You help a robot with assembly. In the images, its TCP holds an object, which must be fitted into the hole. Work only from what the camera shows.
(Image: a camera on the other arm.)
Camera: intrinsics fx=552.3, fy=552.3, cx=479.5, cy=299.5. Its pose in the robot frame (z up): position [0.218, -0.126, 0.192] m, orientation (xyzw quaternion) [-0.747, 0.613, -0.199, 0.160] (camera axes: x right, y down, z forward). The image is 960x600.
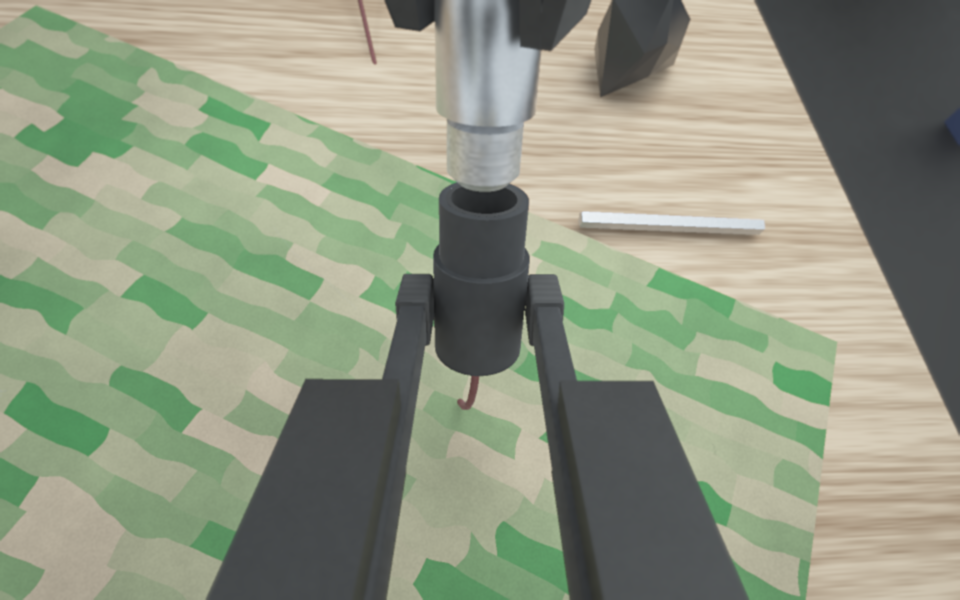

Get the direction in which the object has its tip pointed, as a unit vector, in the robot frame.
[-0.39, -0.13, -0.91]
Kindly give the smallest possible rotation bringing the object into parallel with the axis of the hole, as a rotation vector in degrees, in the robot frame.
[0, 0, 0]
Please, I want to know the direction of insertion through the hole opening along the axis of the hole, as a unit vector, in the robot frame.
[-0.39, -0.13, -0.91]
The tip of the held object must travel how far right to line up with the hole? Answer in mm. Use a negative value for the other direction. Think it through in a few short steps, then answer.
Tip at [482, 180], hole at [484, 198]
Gap along the axis ≈ 9.7 mm
Pushed straight in, it lands at [481, 223]
Its miss has a component of 2.0 px left
Scale that way ≈ 4.61 px/mm
Offset = 2.0 / 4.61 = 0.4 mm
Answer: 0.4
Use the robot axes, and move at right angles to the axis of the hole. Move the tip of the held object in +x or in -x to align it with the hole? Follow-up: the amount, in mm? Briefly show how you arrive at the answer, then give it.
Move right ≈ 0.4 mm, along [0.13, -0.99, 0.08]
Move away from the camera ≈ 11.8 mm, along [0.91, 0.09, -0.40]
x: 0.4 × 0.13 + 11.8 × 0.91 = 10.8 mm
Answer: 10.8 mm +x
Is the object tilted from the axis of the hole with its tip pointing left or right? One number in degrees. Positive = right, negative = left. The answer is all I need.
0
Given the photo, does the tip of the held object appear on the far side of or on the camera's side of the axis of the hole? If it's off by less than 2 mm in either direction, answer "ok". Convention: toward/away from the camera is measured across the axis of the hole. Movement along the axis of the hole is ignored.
camera's side
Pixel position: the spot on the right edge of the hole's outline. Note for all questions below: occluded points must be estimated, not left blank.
[517, 199]
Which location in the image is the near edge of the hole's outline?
[483, 214]
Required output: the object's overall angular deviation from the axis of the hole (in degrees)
0
